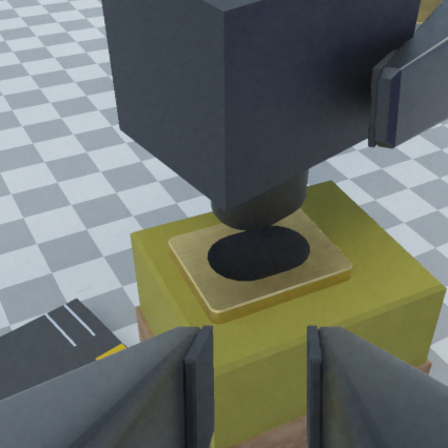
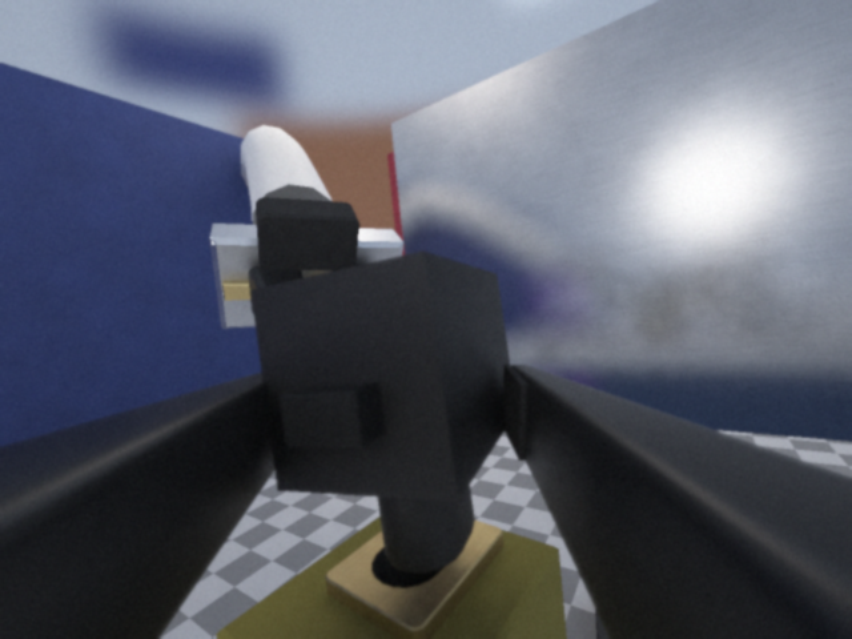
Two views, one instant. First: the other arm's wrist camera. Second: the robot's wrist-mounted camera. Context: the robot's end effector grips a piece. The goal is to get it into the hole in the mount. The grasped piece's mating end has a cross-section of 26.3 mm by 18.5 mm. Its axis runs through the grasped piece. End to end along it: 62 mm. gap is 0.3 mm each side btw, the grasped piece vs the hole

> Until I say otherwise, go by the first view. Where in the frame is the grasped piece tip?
[259, 202]
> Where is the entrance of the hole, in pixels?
[259, 251]
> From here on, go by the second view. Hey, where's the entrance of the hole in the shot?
[418, 550]
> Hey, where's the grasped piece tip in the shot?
[432, 538]
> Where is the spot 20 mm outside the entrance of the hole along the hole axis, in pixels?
[410, 476]
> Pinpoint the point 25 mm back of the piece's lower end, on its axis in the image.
[417, 433]
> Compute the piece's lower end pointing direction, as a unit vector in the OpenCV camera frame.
[0.14, 0.99, -0.01]
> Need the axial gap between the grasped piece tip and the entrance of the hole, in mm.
9 mm
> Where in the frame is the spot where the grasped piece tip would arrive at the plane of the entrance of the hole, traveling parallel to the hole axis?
[436, 572]
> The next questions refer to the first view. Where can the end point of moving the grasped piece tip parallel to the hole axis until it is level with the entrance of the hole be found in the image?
[258, 228]
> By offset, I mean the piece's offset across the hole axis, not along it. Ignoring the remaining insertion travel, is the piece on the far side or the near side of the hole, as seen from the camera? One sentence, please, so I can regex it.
It is on the far side.
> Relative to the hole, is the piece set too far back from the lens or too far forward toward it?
Too far back from the lens, 10 mm.
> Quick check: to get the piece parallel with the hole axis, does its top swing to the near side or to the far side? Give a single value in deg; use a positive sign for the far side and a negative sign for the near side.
4
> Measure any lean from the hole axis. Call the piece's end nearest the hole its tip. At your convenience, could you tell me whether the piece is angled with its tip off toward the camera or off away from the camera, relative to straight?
Away
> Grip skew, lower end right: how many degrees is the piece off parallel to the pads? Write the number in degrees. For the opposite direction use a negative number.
-8
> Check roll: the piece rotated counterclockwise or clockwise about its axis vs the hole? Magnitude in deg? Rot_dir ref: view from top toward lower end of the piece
counterclockwise, 15°
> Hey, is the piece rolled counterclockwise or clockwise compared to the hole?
counterclockwise
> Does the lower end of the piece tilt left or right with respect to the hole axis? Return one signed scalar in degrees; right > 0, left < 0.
-1
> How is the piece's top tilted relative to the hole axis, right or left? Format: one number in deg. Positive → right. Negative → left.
1
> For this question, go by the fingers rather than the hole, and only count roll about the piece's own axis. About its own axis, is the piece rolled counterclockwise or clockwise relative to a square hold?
clockwise
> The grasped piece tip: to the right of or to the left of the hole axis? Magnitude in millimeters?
0 mm
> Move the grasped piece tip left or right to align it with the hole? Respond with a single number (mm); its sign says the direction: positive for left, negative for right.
0
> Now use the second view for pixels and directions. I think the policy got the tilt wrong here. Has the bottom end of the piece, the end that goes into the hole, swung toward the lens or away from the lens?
toward
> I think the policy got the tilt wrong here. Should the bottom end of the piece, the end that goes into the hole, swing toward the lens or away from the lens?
away
